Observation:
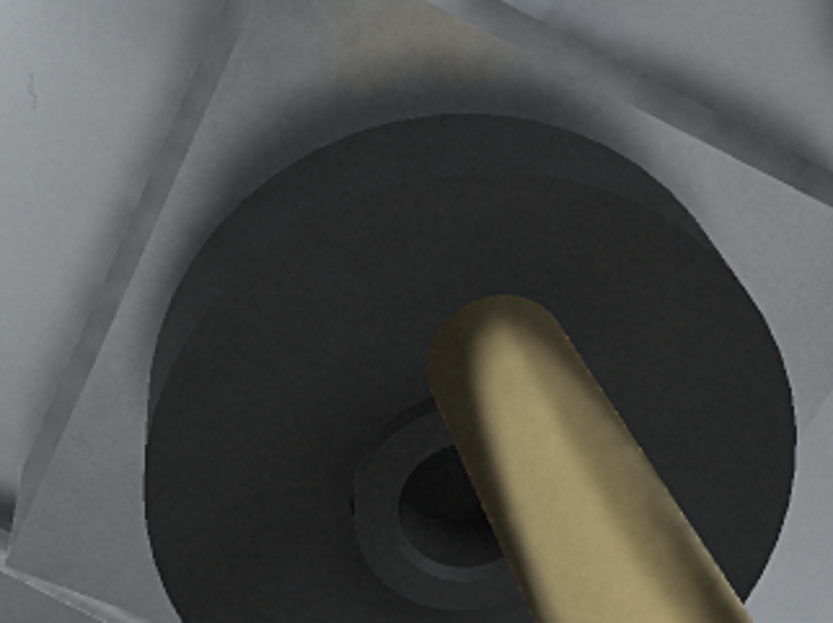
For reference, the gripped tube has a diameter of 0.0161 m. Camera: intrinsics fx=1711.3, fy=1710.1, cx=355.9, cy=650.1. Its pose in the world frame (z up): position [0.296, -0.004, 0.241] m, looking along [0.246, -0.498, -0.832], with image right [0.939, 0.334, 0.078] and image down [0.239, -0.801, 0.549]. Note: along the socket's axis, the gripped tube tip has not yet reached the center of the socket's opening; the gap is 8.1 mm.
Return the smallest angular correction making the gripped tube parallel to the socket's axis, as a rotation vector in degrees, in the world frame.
[2, -4, 0]

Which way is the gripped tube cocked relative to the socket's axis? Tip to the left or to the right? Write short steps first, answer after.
Tip at (497, 363)
50 mm back along its center line: (620, 588)
If it were straight, that would be at (580, 595)
The difference has a component of 40.6 px to the right
At about 11.47 px/mm, that's 40.6 / 11.47 = 3.5 mm
Its rear end leans asin(3.5 / 50) = 4° that way, so its tip points to the left
Answer: left

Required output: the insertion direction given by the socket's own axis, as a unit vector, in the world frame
[0.00, 0.00, -1.00]

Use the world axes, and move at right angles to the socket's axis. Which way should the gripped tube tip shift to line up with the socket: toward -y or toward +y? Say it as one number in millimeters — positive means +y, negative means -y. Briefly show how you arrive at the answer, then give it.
Move to the right ≈ -8.1 mm, along [0.79, 0.61, 0.00]
Move away from the viewer ≈ 21.8 mm, along [0.61, -0.79, 0.00]
y: -8.1 × 0.61 + 21.8 × -0.79 = -22.2 mm
Answer: -22.2

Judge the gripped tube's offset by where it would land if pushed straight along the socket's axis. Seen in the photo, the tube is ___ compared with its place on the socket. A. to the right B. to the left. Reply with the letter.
A

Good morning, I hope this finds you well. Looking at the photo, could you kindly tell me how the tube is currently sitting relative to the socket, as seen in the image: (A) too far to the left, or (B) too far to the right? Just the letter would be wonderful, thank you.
B

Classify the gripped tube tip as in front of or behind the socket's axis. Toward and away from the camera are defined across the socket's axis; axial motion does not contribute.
in front

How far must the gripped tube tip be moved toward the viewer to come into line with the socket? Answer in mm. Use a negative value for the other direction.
-21.8

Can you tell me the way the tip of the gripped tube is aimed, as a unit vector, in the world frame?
[-0.06, -0.03, -1.00]
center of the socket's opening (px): (470, 511)
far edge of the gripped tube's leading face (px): (515, 424)
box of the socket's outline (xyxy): [399, 446, 541, 572]
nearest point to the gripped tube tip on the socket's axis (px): (479, 543)
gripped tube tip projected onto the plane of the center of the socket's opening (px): (487, 334)
